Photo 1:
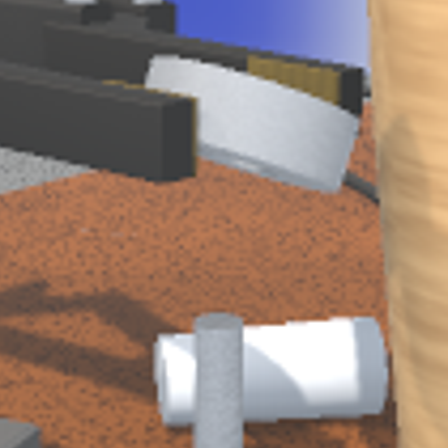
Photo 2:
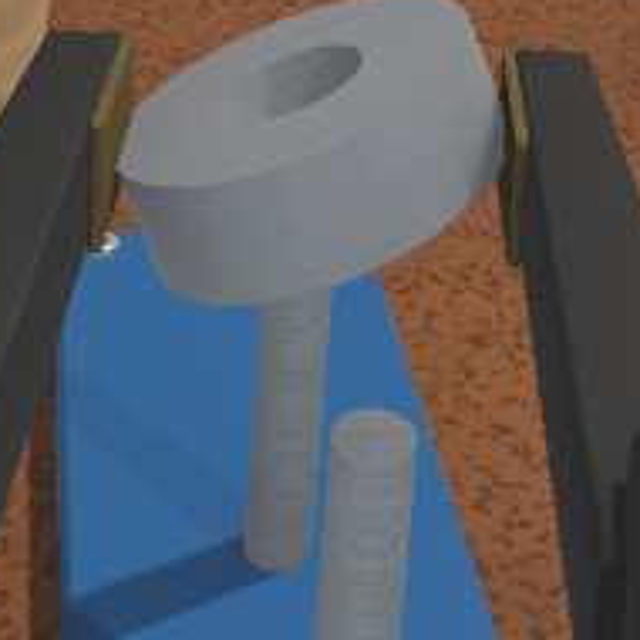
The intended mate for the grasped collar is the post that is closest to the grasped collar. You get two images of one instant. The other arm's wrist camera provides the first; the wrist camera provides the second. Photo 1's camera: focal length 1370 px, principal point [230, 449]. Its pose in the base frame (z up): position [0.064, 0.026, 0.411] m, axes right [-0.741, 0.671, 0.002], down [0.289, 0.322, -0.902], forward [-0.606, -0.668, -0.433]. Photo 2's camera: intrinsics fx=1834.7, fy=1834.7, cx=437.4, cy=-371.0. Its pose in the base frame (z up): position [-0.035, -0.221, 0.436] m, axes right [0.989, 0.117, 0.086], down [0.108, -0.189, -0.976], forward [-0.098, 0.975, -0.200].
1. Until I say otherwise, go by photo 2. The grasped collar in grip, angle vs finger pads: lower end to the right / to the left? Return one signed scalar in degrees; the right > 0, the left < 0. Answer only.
+22
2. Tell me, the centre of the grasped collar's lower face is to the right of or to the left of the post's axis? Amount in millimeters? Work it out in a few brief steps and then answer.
Lower end at [334, 195], post at [374, 435]
Gap along the axis ≈ 19.9 mm
Pushed straight on, it lands at [314, 440]
Its miss has a component of 59.6 px to the left
Scale that way ≈ 13.39 px/mm
Offset = 59.6 / 13.39 = 4.5 mm
Final answer: left, 4.5 mm
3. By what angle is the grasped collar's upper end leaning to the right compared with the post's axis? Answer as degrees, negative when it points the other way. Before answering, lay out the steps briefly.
Lower end at [334, 195]
10 mm back along its center line: [287, 71]
If it were straight, that would be at [345, 66]
The difference has a component of 56.9 px to the left
At about 14.05 px/mm, that's 56.9 / 14.05 = 4.0 mm
Its upper end leans asin(4.0 / 10) = 24° that way, so its lower end points to the right
Final answer: -24
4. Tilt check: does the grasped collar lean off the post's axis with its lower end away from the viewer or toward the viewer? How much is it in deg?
toward, 2°
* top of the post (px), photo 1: [218, 321]
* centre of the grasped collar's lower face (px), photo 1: [235, 162]
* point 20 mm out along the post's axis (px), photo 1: [218, 169]
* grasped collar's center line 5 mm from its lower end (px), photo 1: [247, 123]
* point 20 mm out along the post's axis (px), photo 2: [396, 191]
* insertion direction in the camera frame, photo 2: [-0.09, 0.98, 0.20]
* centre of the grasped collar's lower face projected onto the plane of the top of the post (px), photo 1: [235, 311]
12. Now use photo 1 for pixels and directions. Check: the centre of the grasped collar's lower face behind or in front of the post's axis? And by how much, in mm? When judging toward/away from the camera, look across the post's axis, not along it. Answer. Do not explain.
behind, 4.0 mm
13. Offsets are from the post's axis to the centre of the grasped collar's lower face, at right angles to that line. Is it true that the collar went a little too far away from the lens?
Yes
